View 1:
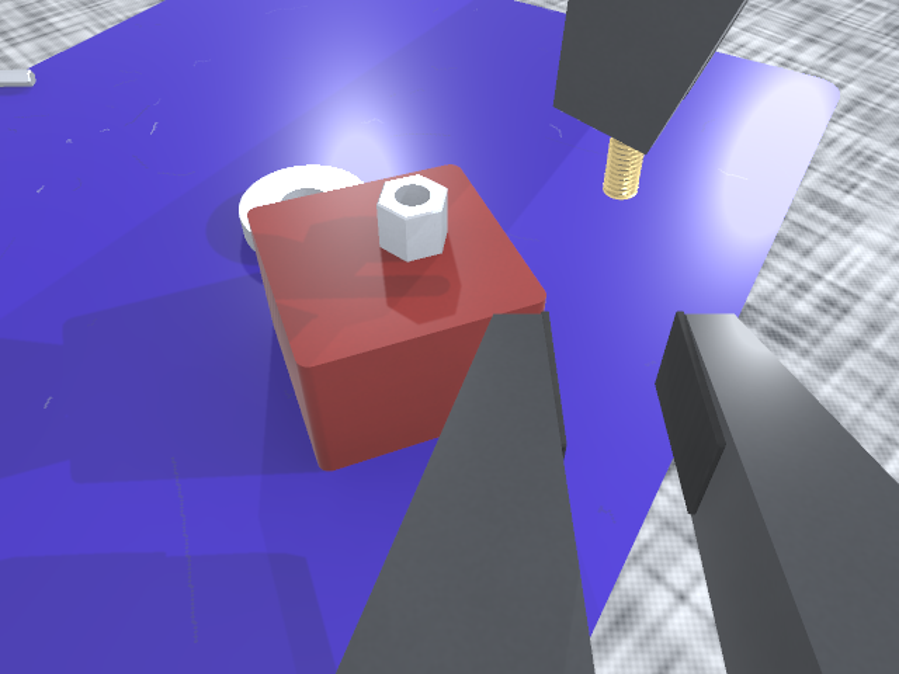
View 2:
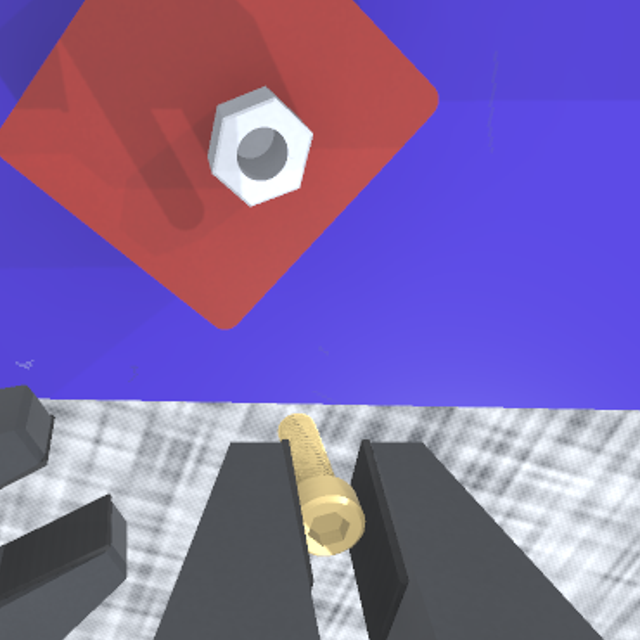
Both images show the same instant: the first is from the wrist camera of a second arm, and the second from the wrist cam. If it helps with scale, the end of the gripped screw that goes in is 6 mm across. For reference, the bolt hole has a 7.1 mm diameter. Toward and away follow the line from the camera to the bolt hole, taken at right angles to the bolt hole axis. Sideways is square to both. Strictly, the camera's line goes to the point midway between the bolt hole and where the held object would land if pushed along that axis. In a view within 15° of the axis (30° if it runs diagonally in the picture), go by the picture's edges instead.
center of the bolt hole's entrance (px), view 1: (412, 195)
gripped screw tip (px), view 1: (619, 190)
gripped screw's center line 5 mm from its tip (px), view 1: (623, 165)
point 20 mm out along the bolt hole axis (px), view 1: (409, 100)
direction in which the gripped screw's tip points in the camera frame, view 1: [0.03, 0.69, 0.73]
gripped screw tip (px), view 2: (296, 429)
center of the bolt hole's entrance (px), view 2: (262, 154)
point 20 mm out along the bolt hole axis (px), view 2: (282, 190)
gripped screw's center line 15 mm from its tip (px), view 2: (313, 481)
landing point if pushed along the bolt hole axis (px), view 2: (286, 396)
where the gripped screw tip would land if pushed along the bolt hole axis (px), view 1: (609, 238)
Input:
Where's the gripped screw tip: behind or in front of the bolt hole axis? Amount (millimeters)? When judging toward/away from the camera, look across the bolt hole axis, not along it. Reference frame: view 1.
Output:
9 mm in front
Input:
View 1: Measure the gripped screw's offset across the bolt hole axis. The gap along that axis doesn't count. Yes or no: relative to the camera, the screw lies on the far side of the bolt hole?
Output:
No
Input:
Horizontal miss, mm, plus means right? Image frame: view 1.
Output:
37 mm
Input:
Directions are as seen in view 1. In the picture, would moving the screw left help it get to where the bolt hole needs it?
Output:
Yes
